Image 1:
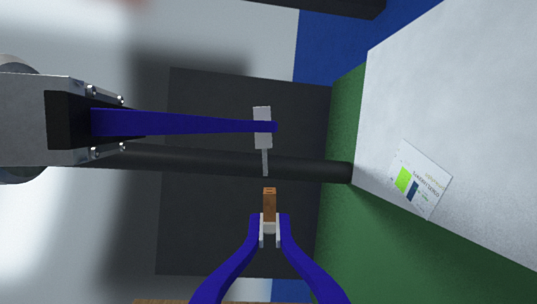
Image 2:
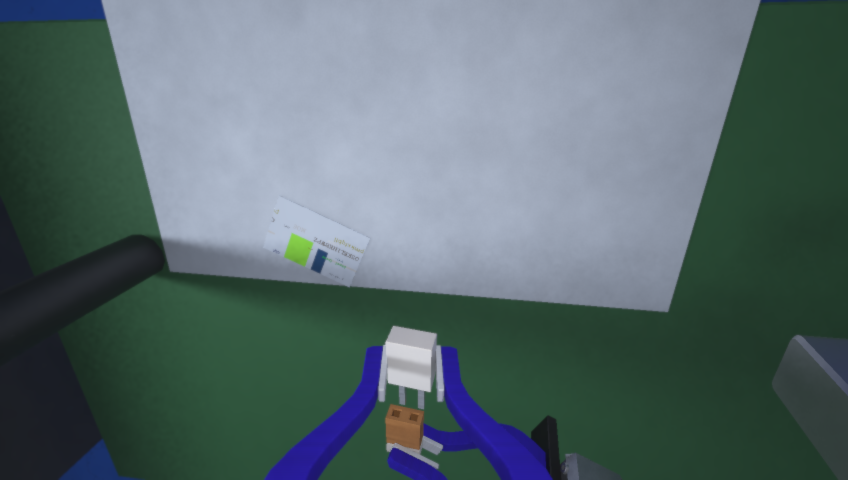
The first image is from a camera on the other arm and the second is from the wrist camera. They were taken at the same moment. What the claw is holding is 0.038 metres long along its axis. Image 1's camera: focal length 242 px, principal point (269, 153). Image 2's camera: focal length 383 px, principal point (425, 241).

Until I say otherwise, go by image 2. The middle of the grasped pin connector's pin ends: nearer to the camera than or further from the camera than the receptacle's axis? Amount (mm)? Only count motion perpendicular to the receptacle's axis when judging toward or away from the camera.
3.2 mm nearer

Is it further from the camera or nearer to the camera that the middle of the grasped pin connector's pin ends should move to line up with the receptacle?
further

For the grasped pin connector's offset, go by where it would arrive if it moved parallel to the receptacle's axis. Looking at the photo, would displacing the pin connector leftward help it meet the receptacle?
Yes

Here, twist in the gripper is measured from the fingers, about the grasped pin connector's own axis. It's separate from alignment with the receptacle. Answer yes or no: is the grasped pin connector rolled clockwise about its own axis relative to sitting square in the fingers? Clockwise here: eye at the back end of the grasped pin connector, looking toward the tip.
yes

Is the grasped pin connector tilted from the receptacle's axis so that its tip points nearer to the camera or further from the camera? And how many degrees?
3° further

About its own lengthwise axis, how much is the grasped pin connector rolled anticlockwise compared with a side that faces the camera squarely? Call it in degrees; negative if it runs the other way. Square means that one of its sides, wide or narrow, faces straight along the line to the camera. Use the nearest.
-16
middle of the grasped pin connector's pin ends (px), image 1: (265, 174)
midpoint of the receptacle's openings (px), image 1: (269, 190)
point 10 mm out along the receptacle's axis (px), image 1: (269, 173)
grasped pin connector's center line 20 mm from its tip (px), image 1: (263, 139)
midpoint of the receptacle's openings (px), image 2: (404, 414)
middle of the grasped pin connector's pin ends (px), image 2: (412, 404)
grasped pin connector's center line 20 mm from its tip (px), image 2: (411, 370)
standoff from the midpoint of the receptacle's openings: 10.4 mm
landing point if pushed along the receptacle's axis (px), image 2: (412, 420)
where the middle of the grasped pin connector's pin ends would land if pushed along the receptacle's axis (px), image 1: (265, 192)
